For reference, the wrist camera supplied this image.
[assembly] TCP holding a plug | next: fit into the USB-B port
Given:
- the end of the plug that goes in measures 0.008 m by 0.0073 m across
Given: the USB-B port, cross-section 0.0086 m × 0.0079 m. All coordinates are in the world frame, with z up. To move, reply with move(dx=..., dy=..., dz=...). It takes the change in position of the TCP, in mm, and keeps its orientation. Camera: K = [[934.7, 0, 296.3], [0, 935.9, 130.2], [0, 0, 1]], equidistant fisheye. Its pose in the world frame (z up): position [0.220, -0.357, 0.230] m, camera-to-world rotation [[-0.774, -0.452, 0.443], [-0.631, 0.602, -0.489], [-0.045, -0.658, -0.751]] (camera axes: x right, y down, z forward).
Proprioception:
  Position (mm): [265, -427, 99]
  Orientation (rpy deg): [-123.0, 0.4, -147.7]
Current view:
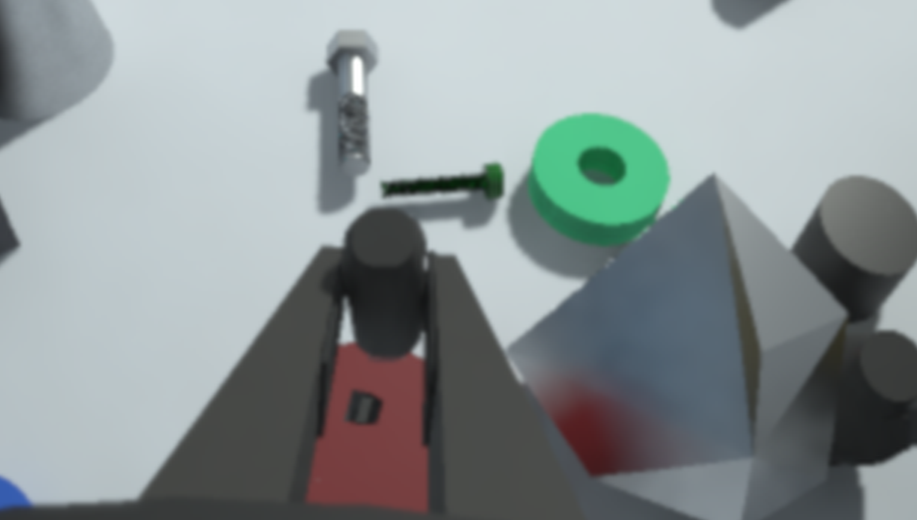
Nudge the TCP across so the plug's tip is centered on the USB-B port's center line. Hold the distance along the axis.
move(dx=6, dy=-1, dz=0)
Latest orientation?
[-123.0, 0.4, -147.7]
